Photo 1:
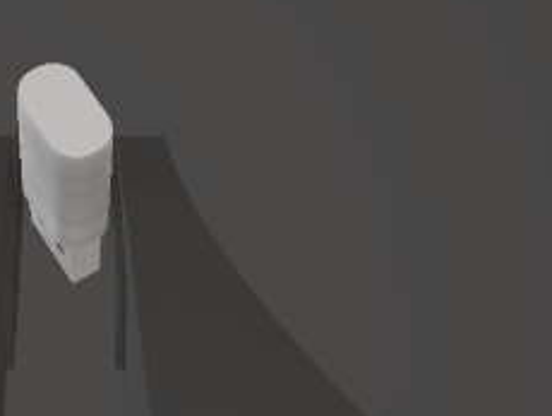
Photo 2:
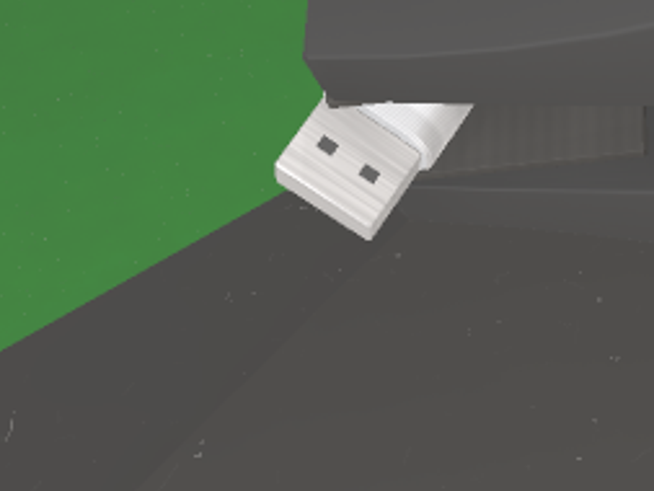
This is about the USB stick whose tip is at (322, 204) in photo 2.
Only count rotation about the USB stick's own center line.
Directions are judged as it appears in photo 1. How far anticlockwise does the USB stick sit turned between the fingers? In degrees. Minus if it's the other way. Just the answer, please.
31

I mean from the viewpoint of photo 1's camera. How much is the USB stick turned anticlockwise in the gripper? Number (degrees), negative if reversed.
31
